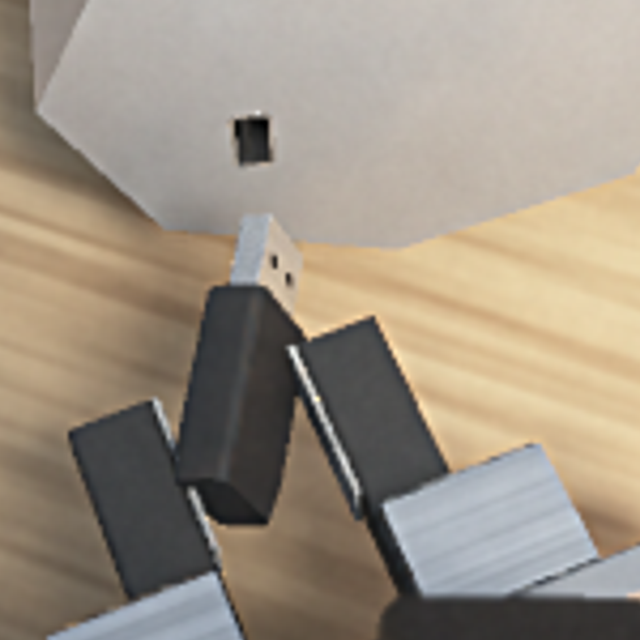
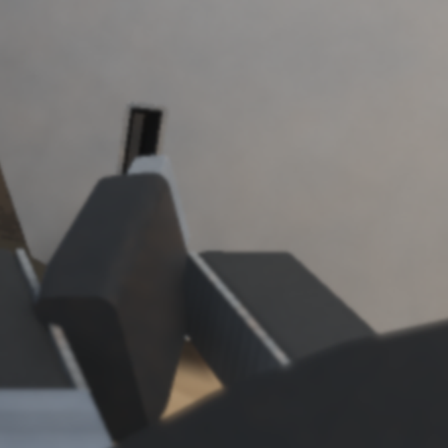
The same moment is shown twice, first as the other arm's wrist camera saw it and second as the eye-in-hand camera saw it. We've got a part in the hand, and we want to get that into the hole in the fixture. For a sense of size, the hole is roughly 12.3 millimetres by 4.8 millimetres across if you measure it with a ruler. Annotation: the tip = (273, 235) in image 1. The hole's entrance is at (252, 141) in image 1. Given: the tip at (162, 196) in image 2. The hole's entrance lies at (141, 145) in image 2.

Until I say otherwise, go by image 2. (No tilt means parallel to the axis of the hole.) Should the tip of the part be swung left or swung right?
It should be swung left.

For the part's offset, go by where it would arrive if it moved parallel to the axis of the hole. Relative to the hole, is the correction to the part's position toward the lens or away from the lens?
Toward the lens

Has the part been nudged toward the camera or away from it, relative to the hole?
Away from it

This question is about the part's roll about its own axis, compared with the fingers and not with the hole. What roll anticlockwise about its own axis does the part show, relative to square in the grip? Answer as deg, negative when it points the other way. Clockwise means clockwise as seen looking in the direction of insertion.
22

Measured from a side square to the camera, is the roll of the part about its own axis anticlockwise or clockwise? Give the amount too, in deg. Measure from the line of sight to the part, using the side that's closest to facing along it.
Anticlockwise, 32 degrees

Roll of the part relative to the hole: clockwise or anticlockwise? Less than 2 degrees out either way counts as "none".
Anticlockwise

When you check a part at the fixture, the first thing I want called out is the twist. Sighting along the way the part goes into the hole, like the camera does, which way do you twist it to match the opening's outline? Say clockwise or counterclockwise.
clockwise
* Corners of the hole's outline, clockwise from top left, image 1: (233, 119), (267, 115), (271, 161), (238, 165)
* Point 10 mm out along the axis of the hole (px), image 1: (260, 200)
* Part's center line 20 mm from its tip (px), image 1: (248, 365)
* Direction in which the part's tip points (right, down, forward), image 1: [0.18, -0.82, 0.54]
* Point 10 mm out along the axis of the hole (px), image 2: (149, 172)
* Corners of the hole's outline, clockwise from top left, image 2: (130, 106), (163, 109), (152, 183), (120, 179)
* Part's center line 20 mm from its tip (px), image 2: (133, 267)
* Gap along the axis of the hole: 15 mm
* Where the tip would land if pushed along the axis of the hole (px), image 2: (149, 152)
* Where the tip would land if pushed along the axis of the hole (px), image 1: (261, 143)

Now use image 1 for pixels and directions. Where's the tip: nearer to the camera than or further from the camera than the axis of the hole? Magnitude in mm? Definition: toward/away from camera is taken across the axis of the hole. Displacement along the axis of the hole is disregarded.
Further, 1 mm

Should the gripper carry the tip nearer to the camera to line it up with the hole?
Yes
